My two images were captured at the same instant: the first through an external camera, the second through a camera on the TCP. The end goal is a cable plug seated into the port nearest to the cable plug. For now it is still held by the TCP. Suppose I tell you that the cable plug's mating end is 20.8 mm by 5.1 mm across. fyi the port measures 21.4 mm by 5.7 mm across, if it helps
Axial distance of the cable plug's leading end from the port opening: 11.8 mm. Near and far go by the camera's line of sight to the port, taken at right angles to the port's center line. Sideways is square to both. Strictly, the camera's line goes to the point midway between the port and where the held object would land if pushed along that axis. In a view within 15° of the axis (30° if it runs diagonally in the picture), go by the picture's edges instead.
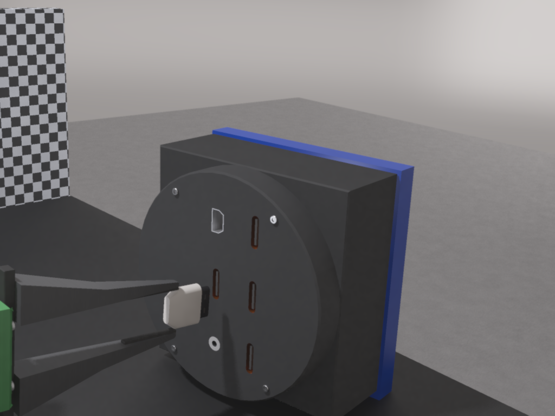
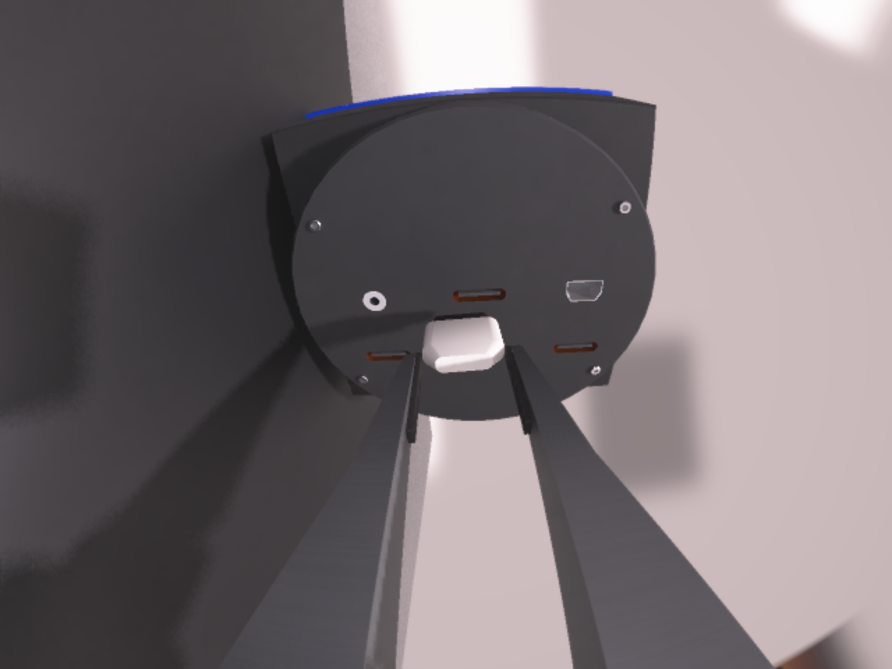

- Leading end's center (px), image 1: x=206, y=301
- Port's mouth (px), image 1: x=215, y=284
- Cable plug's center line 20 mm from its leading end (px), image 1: x=181, y=307
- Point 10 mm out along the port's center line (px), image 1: x=205, y=288
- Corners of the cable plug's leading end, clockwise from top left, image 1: x=205, y=284, x=210, y=287, x=208, y=317, x=203, y=314
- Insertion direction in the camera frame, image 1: [0.60, -0.21, 0.77]
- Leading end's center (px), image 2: x=460, y=319
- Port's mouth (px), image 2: x=479, y=295
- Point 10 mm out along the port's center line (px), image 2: x=480, y=309
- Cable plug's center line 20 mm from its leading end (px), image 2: x=462, y=345
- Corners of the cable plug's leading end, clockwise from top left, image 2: x=432, y=315, x=487, y=311, x=488, y=323, x=434, y=328
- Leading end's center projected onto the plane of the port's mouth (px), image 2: x=461, y=302
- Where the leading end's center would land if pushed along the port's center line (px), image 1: x=219, y=295

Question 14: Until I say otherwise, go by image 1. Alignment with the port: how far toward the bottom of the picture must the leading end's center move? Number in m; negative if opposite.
-0.0079

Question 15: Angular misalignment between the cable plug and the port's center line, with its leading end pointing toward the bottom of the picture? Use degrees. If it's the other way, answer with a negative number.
9

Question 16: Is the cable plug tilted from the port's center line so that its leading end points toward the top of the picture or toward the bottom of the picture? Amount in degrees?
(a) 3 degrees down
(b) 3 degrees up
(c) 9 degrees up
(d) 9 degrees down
d

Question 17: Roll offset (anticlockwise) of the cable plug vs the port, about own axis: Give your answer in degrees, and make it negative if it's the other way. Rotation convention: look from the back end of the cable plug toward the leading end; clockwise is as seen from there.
0

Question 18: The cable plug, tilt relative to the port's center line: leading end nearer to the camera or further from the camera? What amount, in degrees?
Nearer, 8 degrees

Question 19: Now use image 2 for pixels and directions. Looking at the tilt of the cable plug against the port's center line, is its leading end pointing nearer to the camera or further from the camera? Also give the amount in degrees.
Further, 12 degrees

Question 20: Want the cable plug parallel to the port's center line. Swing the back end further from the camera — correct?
Yes
